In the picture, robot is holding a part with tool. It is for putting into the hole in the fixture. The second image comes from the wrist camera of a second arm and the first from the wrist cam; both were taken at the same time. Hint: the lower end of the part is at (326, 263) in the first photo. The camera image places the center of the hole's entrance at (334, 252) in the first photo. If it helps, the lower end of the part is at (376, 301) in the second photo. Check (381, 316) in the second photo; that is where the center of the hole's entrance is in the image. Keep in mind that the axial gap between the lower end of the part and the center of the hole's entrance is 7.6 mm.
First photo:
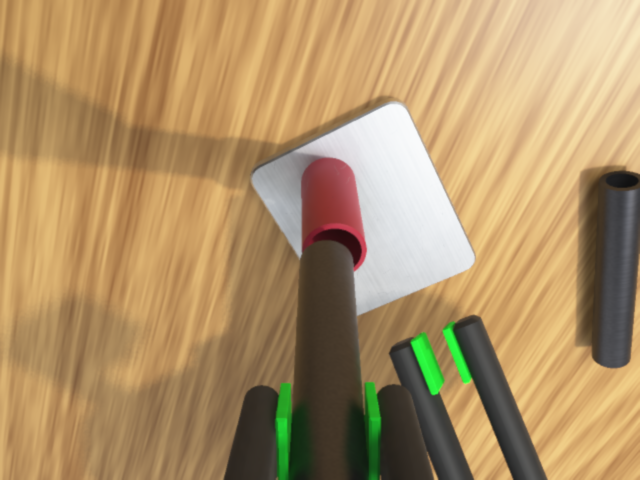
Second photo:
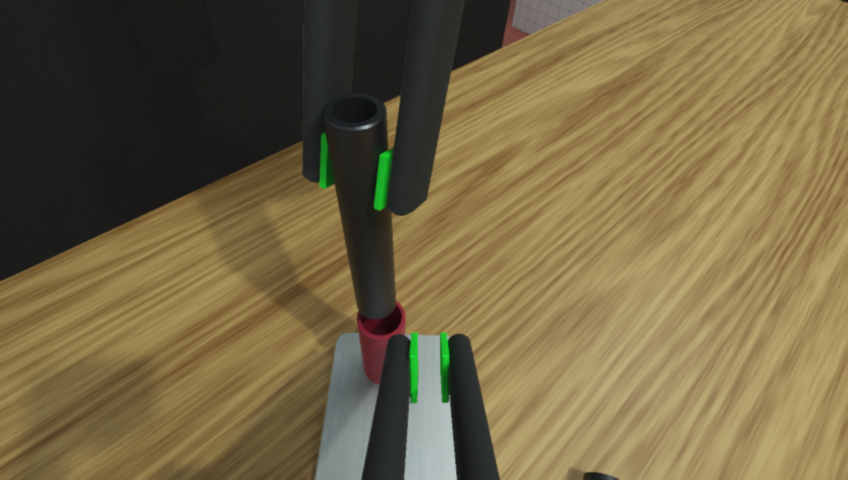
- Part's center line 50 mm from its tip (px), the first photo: (327, 385)
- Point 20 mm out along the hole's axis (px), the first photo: (337, 291)
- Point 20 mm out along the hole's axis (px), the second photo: (379, 289)
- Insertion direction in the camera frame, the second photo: [-0.05, 0.64, 0.77]
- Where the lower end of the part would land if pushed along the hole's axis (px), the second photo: (377, 311)
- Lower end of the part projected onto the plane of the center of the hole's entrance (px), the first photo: (325, 249)

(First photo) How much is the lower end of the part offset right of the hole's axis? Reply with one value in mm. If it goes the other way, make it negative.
-2.6

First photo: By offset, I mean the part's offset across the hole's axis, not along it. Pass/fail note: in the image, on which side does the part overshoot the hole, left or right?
Left

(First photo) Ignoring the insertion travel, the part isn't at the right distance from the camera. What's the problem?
It's too close to the camera.

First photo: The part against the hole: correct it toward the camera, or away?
away
